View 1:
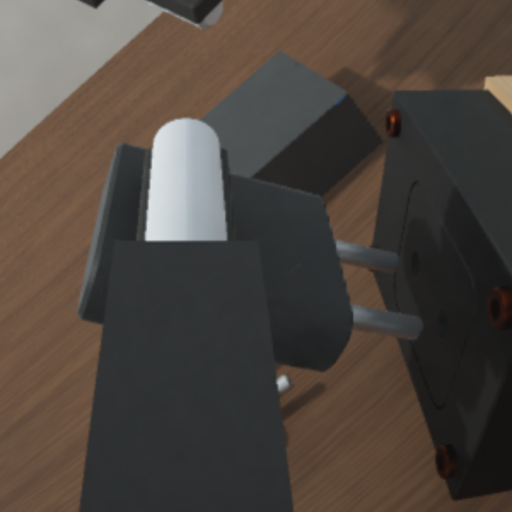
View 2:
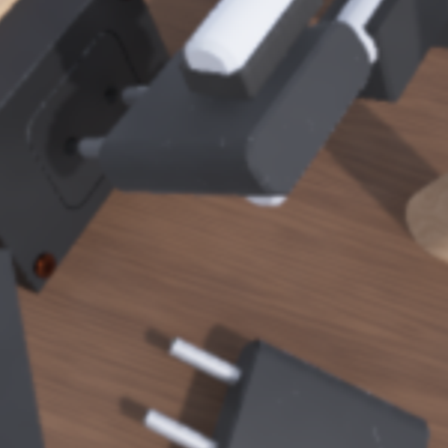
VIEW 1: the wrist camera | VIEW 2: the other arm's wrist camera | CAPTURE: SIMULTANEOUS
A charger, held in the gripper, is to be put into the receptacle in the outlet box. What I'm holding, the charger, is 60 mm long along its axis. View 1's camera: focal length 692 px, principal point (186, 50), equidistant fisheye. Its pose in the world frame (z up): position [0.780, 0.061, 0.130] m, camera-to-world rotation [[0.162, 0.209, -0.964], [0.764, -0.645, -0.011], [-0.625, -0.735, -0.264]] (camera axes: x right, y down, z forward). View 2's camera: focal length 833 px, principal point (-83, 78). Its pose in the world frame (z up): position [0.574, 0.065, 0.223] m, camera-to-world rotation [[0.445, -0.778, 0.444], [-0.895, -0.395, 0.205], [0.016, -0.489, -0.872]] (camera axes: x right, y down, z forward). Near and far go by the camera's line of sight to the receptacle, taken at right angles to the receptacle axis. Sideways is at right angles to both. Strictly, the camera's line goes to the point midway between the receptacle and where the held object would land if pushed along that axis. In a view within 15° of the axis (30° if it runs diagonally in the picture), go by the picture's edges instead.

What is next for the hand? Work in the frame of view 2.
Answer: Tilt the charger's back end 10.4 degrees toward the bottom of the picture and 14.3 degrees further from the camera, pivoting on its leading end. Turn it 2.6 degrees anticlockwise, as seen from its back end. Then guide it straight in.

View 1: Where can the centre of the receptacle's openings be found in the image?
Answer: (428, 292)

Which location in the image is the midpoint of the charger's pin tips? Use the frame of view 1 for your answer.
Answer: (406, 294)

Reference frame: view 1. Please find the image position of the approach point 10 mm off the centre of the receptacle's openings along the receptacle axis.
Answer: (379, 295)

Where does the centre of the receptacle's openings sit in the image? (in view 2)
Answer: (91, 120)

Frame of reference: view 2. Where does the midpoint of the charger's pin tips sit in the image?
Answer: (106, 122)

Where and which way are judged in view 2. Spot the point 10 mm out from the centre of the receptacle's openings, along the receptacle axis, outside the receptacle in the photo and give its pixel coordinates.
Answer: (123, 126)

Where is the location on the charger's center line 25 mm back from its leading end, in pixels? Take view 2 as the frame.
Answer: (179, 116)

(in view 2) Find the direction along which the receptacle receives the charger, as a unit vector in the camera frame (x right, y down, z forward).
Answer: [-0.62, -0.12, 0.77]

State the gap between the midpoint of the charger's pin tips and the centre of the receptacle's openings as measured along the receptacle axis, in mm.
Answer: 4.7

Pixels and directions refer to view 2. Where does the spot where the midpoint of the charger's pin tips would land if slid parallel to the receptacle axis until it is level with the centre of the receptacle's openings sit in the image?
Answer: (92, 119)

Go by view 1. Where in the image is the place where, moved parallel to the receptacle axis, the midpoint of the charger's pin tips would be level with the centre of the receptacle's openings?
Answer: (428, 292)

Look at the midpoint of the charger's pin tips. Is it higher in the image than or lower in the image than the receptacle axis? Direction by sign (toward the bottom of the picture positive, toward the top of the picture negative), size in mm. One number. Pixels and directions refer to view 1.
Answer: 0.1
